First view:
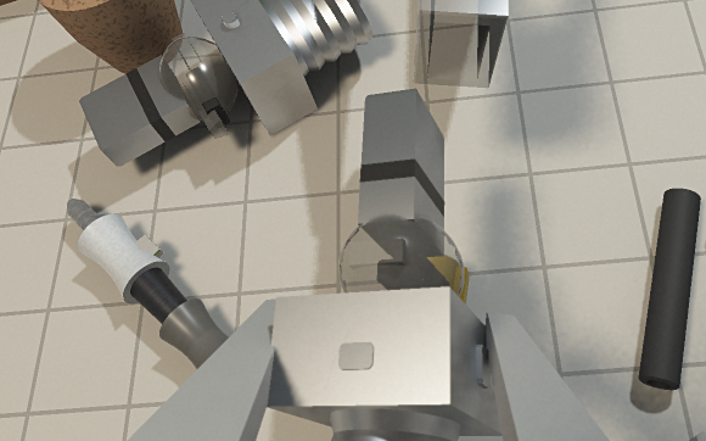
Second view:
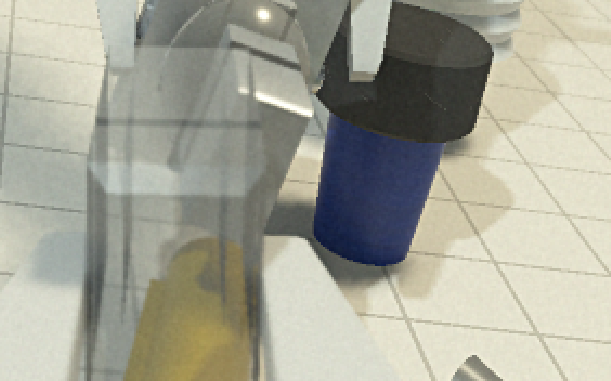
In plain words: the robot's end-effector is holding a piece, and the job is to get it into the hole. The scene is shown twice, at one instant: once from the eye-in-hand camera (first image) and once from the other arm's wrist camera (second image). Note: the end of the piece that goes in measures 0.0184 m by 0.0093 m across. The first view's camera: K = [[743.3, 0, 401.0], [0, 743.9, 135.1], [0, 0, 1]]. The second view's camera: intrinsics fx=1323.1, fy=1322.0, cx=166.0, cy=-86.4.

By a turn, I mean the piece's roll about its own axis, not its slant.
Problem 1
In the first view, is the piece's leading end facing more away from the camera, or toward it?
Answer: away
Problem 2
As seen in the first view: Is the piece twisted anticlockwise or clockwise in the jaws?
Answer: anticlockwise
